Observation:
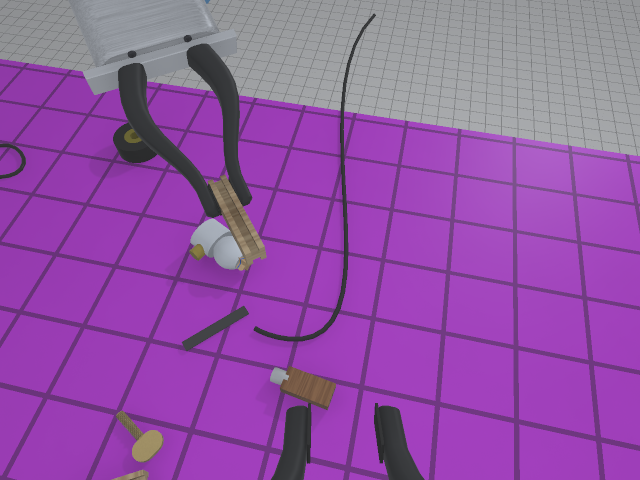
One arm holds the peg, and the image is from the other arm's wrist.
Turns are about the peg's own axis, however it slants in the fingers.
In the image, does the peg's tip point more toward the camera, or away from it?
toward
